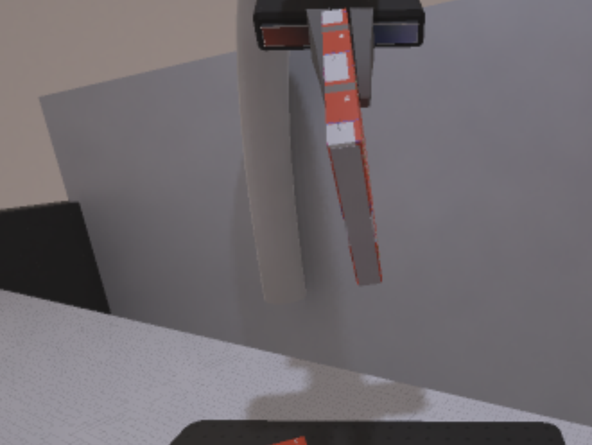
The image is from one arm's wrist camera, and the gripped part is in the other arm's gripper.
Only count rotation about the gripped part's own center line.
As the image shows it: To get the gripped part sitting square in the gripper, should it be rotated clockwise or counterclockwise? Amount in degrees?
6° clockwise
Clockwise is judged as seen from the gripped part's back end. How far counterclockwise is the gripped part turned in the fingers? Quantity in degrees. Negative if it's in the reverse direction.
-6
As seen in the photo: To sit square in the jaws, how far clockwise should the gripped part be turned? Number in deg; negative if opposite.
+6
